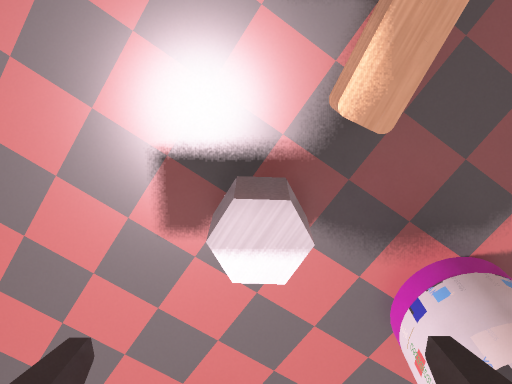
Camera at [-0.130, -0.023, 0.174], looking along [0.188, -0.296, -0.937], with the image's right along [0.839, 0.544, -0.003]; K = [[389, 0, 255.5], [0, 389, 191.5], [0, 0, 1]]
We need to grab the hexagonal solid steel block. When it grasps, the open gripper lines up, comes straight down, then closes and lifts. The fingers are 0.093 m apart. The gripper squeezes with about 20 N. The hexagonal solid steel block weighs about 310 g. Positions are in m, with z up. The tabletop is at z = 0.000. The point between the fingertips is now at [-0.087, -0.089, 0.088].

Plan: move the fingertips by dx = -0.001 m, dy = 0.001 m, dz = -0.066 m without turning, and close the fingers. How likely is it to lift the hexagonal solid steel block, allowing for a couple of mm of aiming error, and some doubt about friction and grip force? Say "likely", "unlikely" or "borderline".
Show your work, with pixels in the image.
Open fingertips: [151, 235] and [363, 233]
Their height above the table: 0.021 m
Way in: clear.
The fingers overlap it by 0.008 m from their tips.
Width at the pads: 0.045 m
Once gripped, the pads press on it head-on.
Weight: about 310 g
Center of mass: [260, 228], 0.001 m horizontally from the middle of where it's gripped
The pads can hold that.
Answer: likely
